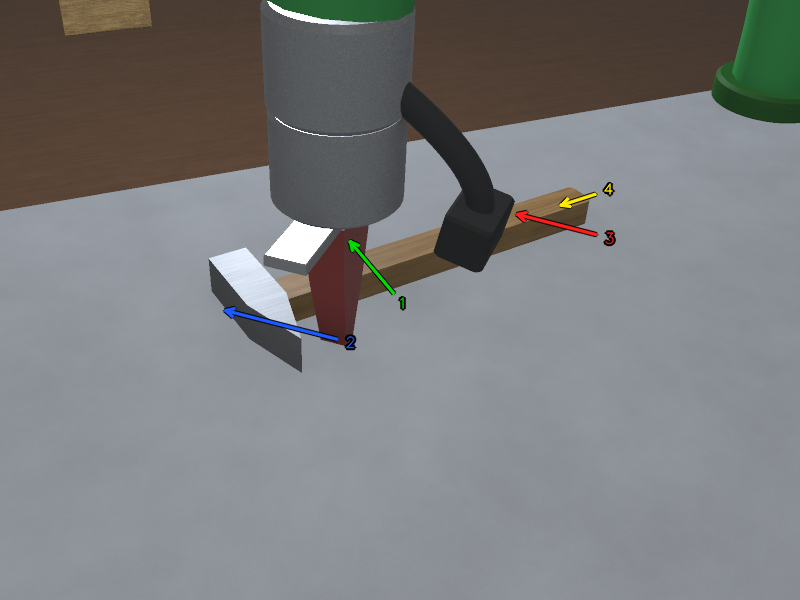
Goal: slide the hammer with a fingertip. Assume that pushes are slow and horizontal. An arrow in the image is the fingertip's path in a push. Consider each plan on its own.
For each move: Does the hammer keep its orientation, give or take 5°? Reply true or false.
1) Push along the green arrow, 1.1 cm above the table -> false
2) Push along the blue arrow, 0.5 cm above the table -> false
